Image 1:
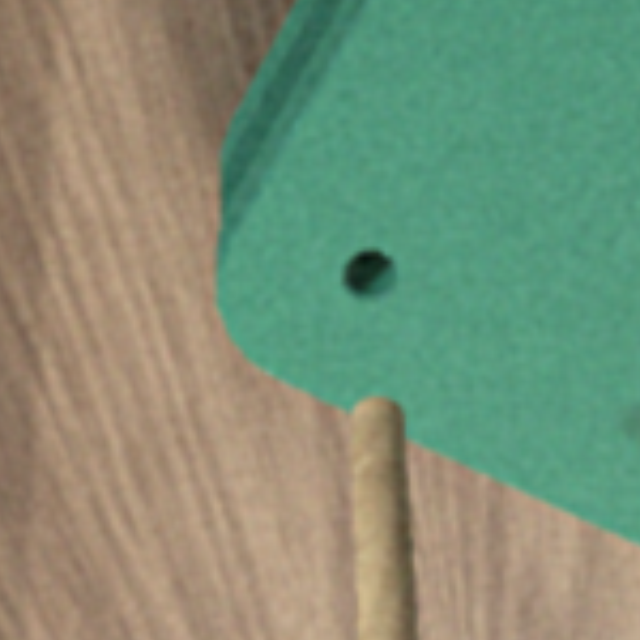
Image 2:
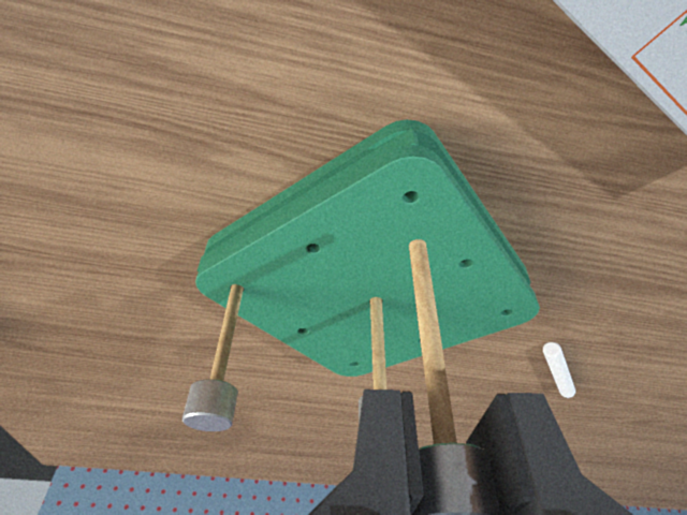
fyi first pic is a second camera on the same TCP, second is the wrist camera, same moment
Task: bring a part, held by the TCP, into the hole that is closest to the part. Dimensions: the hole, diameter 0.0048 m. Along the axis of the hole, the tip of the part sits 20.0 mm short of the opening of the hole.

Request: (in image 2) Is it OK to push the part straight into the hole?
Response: Yes. It's lined up and straight, so slide it straight in.
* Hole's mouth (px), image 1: (370, 275)
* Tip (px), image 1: (378, 418)
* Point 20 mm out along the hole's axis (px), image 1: (378, 419)
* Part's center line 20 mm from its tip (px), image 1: (386, 587)
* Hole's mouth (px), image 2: (410, 197)
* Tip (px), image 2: (417, 245)
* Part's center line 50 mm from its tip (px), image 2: (443, 428)
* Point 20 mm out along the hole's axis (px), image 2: (417, 245)
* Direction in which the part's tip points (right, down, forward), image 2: [0.01, -0.75, 0.66]
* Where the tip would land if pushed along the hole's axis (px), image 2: (410, 197)
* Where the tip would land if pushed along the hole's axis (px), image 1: (370, 275)
